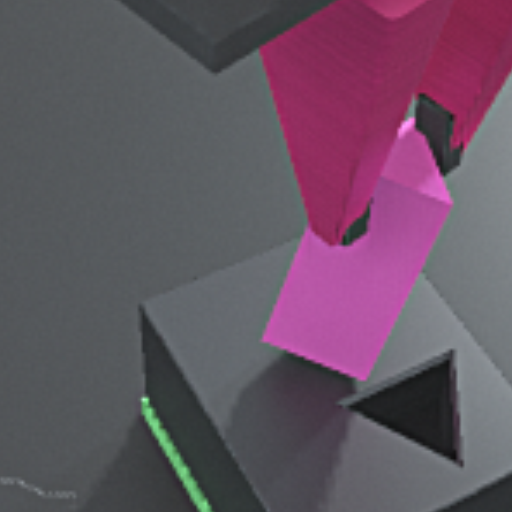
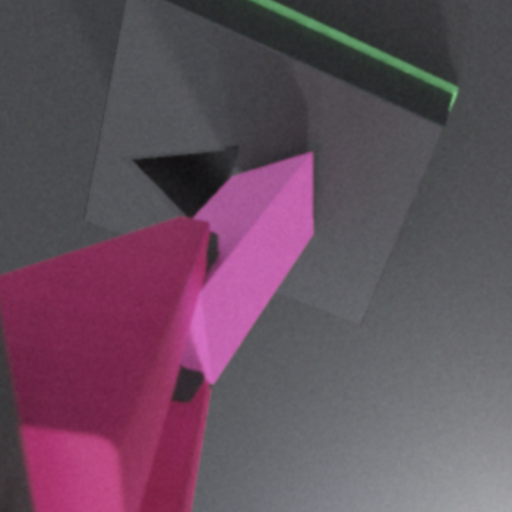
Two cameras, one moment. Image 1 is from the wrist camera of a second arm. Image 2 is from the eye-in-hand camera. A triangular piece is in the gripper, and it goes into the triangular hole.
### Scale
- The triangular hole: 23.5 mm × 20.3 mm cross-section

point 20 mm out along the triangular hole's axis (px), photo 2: [152, 217]
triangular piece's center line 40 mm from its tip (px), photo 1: [384, 196]
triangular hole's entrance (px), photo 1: [417, 405]
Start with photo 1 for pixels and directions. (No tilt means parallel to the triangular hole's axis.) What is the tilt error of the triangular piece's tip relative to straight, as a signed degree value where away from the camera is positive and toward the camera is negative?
-4.7°
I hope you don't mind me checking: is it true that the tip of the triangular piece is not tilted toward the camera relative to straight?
No
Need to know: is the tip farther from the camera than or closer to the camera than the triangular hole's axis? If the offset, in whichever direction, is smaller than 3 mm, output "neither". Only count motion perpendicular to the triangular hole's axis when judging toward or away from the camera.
farther
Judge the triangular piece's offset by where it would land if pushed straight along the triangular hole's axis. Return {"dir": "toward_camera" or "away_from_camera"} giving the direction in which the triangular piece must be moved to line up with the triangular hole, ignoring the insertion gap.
{"dir": "toward_camera"}
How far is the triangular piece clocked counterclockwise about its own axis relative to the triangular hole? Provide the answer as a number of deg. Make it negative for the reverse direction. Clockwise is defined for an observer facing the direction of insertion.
14.3
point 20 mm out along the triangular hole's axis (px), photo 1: [428, 342]
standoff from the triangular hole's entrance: 3 mm
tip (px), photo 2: [285, 188]
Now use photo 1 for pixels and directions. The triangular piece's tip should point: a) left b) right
b
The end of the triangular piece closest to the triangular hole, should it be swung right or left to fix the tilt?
It should be swung right.
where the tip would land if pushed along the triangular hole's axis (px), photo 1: [320, 348]
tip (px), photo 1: [321, 338]
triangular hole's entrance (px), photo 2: [190, 185]
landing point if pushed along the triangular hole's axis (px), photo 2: [289, 184]
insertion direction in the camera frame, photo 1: [-0.03, 0.65, 0.76]
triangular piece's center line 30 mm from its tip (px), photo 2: [224, 266]
